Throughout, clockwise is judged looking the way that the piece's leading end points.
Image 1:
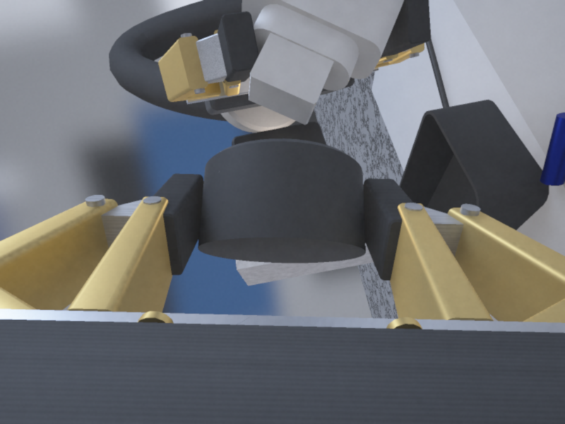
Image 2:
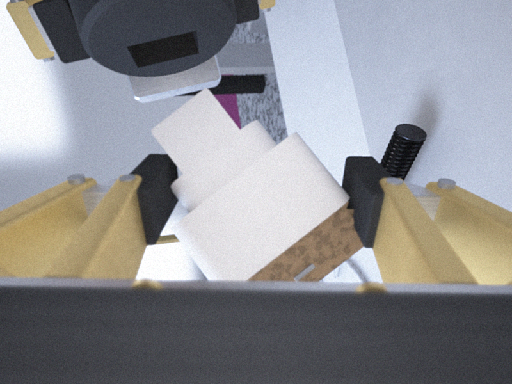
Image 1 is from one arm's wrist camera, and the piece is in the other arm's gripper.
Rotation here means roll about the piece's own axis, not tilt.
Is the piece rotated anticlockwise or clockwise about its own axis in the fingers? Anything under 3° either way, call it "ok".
ok
